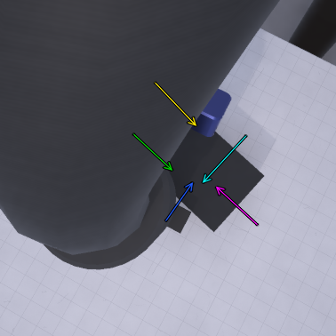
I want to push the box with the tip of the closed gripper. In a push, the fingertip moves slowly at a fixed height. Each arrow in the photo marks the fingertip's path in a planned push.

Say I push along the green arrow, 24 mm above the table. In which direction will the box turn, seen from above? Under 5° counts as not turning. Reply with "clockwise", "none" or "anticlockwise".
anticlockwise
